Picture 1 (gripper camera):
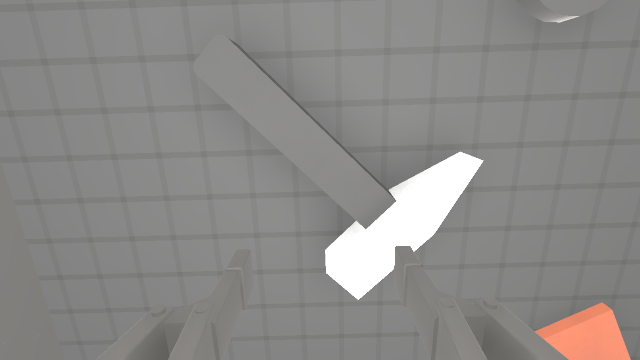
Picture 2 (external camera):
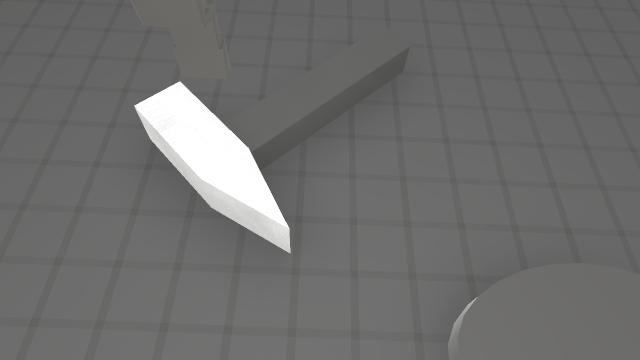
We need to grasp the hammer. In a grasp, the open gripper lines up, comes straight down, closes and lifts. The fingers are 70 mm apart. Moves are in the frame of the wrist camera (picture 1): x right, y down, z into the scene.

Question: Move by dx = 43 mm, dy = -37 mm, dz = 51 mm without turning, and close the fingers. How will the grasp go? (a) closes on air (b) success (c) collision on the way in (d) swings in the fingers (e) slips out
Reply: c

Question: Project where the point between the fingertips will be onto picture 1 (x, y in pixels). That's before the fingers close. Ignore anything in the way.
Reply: (386, 189)

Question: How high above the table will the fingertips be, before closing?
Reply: 15 mm
